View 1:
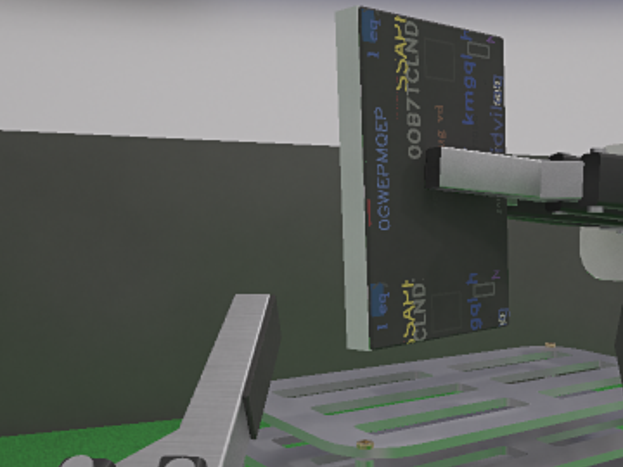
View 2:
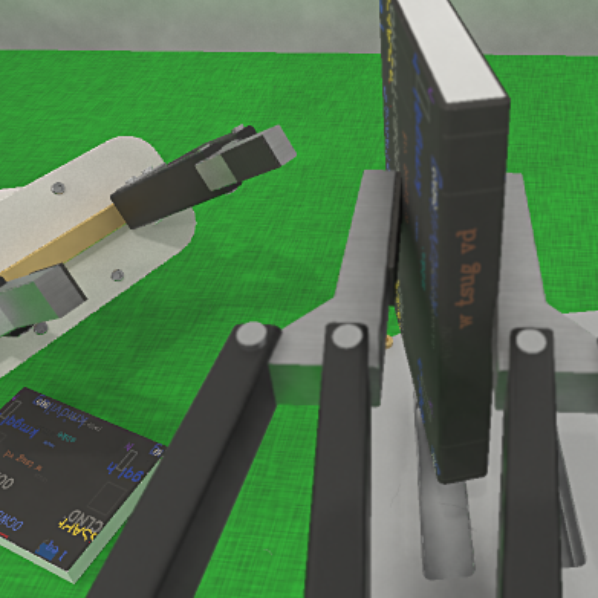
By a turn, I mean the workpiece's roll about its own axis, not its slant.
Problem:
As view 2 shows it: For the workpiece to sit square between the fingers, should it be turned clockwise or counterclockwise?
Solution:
Clockwise
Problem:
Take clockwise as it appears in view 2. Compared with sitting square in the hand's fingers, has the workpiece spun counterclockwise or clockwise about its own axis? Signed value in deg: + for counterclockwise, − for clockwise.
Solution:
14
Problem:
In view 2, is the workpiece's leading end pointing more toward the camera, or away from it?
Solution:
Away
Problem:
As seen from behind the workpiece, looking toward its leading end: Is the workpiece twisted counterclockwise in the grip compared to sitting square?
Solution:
Yes
